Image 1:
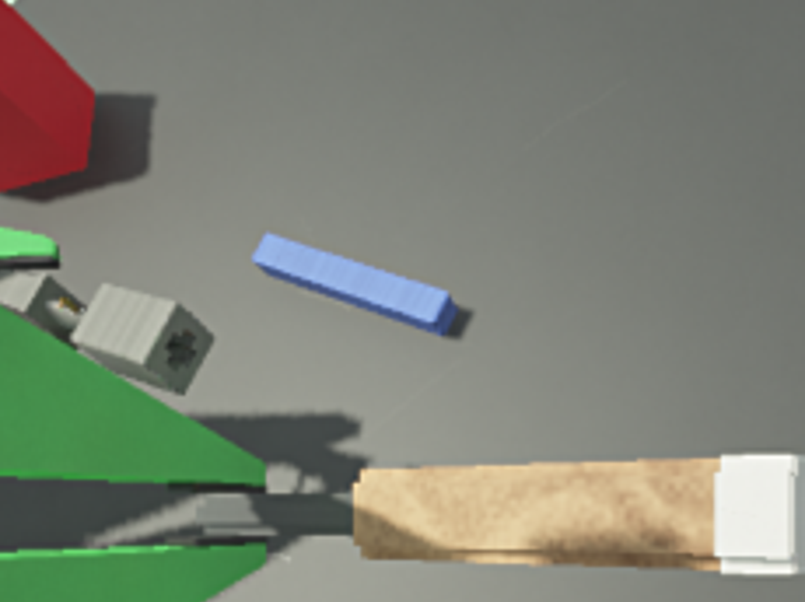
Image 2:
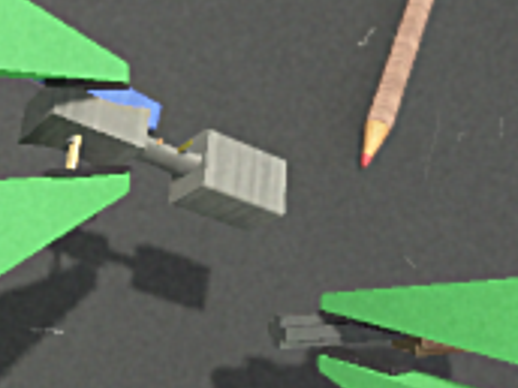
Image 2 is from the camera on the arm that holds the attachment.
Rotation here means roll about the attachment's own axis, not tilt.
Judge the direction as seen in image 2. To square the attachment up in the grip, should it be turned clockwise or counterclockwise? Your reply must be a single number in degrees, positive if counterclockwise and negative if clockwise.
-23
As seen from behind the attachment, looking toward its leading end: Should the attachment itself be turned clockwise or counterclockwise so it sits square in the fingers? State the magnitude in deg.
clockwise, 23°
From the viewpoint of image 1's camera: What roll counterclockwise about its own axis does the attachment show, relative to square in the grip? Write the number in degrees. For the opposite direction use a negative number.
-23
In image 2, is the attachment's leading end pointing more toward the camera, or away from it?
away
